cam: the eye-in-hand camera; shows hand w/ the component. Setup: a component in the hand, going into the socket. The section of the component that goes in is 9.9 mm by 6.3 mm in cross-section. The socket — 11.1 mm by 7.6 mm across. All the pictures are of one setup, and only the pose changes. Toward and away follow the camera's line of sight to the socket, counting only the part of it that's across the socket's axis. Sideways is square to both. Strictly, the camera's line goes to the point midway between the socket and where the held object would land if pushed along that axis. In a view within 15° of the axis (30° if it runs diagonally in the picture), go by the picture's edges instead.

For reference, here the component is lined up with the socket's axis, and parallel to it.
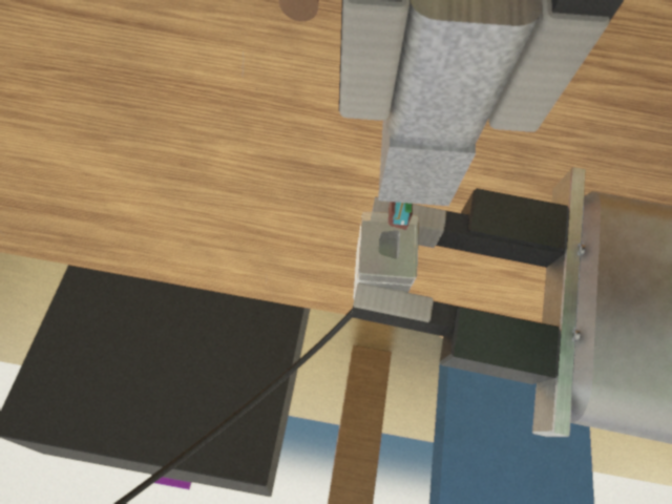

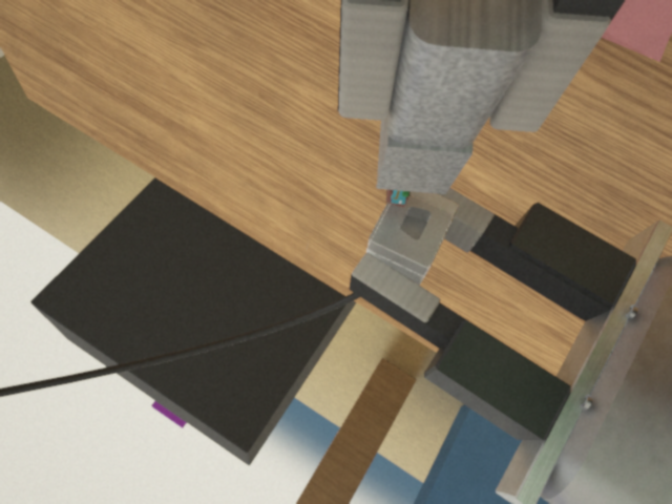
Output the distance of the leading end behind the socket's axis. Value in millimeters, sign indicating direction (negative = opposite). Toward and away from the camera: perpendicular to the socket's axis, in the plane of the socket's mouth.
7.5
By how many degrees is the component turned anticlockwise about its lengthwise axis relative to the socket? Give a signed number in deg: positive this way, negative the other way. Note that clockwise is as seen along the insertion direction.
22
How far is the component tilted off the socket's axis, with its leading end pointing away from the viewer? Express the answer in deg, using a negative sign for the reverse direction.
6
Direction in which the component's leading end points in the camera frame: [-0.02, 0.22, 0.98]
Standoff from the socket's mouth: 0.7 mm

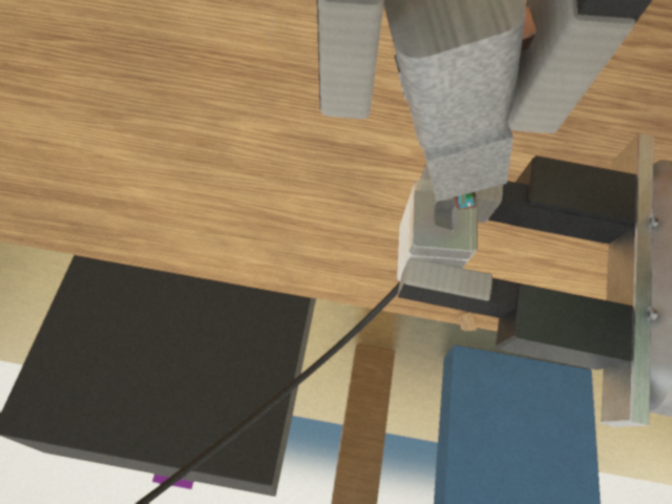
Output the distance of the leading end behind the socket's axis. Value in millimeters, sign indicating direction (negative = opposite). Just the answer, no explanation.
4.4
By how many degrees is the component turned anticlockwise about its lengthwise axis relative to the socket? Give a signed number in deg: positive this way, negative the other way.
15
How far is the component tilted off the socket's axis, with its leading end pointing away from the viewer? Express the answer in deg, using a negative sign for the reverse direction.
12
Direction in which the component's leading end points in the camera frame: [0.25, 0.23, 0.94]
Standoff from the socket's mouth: 8.0 mm

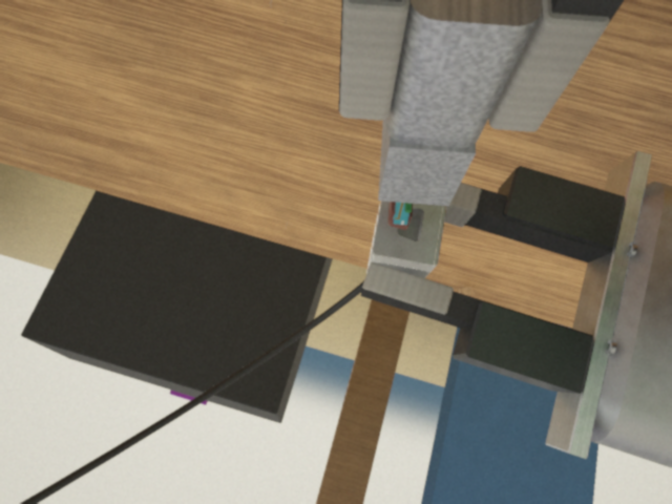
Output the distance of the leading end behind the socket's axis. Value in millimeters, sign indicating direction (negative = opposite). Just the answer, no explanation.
0.6
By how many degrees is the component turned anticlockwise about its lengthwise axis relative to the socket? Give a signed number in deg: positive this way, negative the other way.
6
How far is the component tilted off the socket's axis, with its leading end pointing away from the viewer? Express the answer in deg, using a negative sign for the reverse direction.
-7
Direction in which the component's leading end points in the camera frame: [-0.01, 0.33, 0.94]
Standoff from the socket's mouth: 1.2 mm

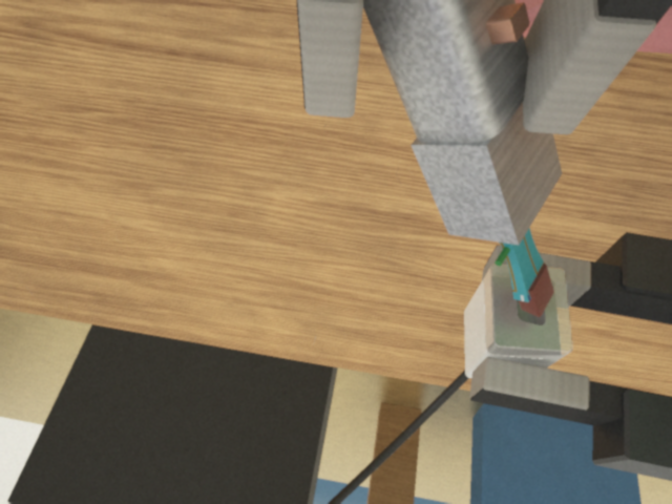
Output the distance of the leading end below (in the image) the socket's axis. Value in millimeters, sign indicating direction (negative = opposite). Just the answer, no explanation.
0.2
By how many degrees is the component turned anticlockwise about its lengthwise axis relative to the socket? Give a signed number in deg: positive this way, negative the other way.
-28
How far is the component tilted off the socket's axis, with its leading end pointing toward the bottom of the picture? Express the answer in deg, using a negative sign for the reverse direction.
23
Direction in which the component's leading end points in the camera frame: [0.42, 0.69, 0.58]
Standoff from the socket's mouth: 3.8 mm

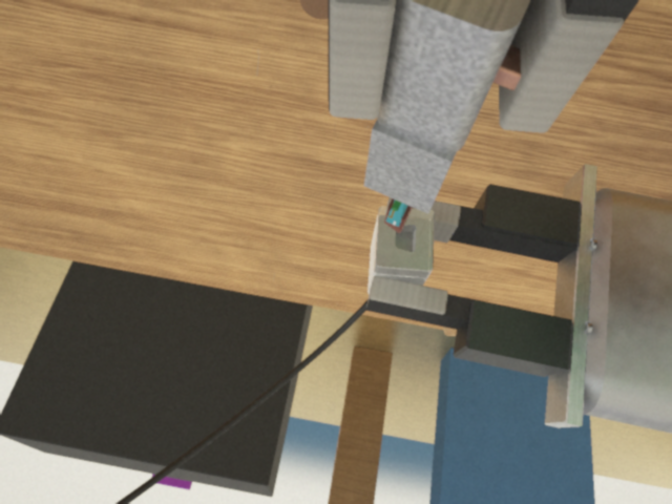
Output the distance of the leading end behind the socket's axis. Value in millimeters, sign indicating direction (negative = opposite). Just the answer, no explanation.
-6.3
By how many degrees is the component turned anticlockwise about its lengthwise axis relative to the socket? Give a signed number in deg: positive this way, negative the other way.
-21
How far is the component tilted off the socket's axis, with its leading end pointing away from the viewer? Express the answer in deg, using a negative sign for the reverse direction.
0
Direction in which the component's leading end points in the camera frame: [-0.02, 0.34, 0.94]
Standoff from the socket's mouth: 29.4 mm

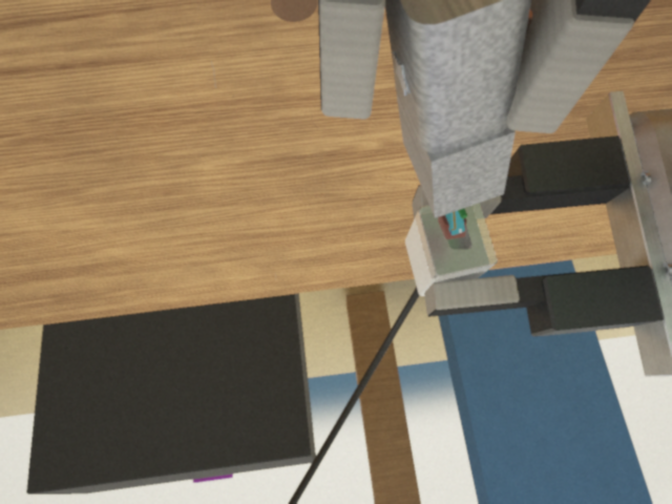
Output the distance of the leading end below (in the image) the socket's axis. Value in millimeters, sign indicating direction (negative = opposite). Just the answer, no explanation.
0.5
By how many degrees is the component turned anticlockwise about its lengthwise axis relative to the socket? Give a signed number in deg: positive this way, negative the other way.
4
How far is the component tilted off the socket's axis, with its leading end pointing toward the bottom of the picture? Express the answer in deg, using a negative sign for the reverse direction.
9
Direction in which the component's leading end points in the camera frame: [0.19, 0.38, 0.91]
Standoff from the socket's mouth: 11.5 mm

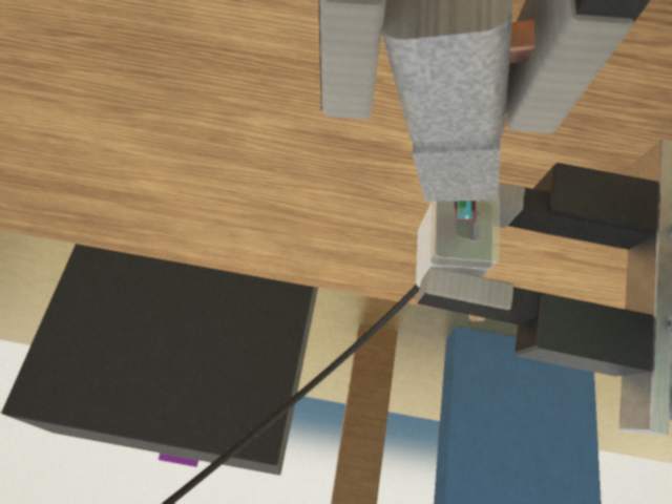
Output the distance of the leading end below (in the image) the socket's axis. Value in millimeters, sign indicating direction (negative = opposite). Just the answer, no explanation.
-1.9
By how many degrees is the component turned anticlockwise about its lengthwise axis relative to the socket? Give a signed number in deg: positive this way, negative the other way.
0
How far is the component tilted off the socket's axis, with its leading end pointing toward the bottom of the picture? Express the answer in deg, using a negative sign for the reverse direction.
1
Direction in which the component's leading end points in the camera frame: [0.25, 0.30, 0.92]
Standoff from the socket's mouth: 8.6 mm
